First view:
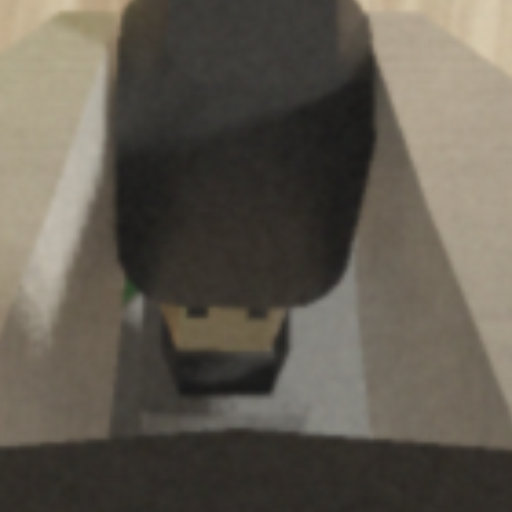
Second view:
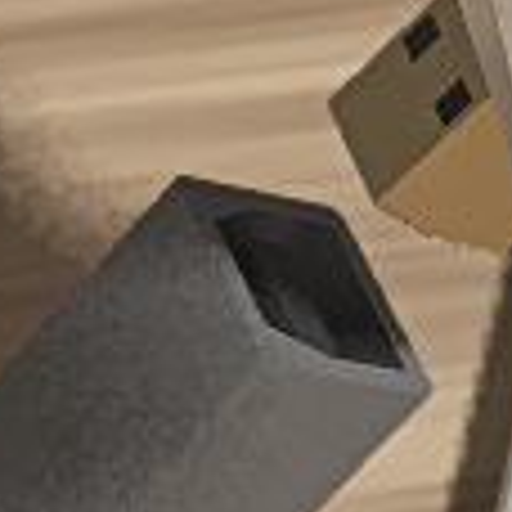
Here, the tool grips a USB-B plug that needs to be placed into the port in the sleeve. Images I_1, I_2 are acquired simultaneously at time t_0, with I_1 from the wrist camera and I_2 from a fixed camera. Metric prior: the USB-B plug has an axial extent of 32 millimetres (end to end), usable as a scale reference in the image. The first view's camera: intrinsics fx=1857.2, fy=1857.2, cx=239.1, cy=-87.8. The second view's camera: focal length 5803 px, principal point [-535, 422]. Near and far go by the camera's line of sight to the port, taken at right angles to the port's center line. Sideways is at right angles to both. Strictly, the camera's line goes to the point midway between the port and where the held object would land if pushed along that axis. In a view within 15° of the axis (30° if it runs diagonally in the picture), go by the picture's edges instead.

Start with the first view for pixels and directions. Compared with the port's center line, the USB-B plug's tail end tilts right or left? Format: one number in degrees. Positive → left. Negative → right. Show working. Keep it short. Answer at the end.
Tip at [223, 296]
30 mm back along its center line: [250, 37]
If it were straight, that would be at [223, 57]
The difference has a component of 26.6 px right
At about 20.22 px/mm, that's 26.6 / 20.22 = 1.3 mm
Its tail end leans asin(1.3 / 30) = 2° that way, so its tip points left
So: -2

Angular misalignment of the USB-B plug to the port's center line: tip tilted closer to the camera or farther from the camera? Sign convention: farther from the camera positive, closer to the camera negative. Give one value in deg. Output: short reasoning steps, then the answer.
If it were straight, the USB-B plug would be seen about 23° from end-on
It's seen about 25° from end-on
Its tail end leans 25 - 23 = 2° farther from the camera, so its tip points closer to the camera
So: -2

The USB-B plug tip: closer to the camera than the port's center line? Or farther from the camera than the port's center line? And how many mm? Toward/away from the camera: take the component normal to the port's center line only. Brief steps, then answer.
The first view: tip at [223, 296], port at [225, 338]
The second view: tip at [405, 170], port at [304, 284]
Let g be the gap along the axis, d the offset away from the first view's camera, and s the offset to the right in the first view
s ≈ -0.1 mm
In the first view it looks 2.5 mm out along the axis: 0.37 g + 0.93 d = 2.5
In the second view it looks 6.4 mm out along the axis: 0.88 g + 0.38 d - 0.29 s = 6.4
Solving: g = 7.3 mm, d = -0.2 mm
So: 0.2 mm closer

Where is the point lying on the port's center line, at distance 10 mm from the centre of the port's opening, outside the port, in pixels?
[225, 277]

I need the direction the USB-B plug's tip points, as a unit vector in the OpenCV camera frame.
[-0.05, 0.60, 0.80]

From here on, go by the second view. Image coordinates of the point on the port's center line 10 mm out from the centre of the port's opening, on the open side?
[449, 131]

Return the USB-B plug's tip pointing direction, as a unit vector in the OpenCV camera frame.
[-0.57, 0.59, 0.57]

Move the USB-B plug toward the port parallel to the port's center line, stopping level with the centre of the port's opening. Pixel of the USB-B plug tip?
[301, 282]

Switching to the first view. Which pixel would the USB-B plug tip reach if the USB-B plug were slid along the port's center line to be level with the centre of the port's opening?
[223, 340]
